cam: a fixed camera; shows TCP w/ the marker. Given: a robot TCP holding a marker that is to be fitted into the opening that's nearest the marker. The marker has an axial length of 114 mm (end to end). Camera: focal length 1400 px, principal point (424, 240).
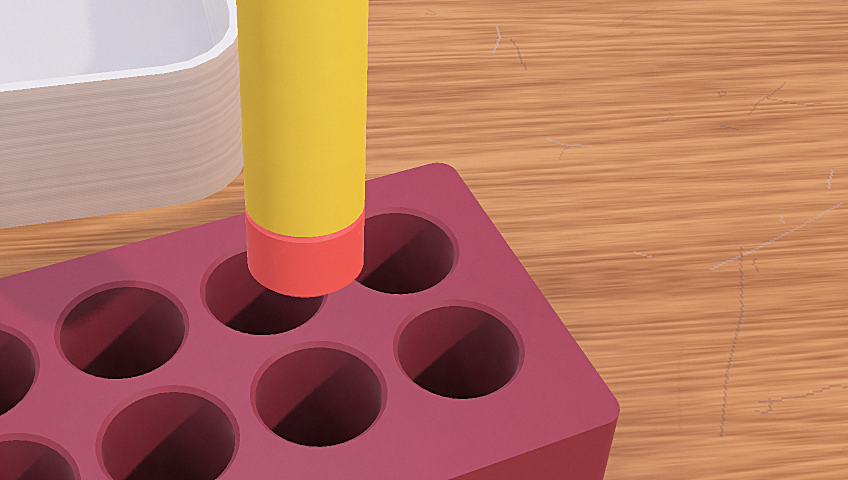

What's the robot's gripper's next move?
Tilt the marker's tail end 8 degrees to the near side, pivoting on its bottom. Move the marker 2.0 mm right and 4.3 mm to the far side. Then guide it straight in.
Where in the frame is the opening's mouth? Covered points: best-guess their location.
(319, 392)
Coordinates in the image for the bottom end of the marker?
(305, 265)
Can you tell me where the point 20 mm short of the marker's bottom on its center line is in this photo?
(304, 149)
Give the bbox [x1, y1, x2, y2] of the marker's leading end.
[254, 235, 356, 297]
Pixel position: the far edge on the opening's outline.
(318, 344)
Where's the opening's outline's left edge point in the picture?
(254, 393)
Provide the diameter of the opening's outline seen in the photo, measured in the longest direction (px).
128 px
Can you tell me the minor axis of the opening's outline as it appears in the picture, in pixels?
99 px
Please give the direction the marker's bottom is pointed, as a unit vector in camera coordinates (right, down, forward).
[-0.04, 0.80, 0.60]
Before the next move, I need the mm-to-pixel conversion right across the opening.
6.1
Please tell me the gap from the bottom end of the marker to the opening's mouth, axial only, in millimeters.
34.3 mm
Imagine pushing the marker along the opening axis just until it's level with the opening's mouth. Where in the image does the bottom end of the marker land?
(306, 413)
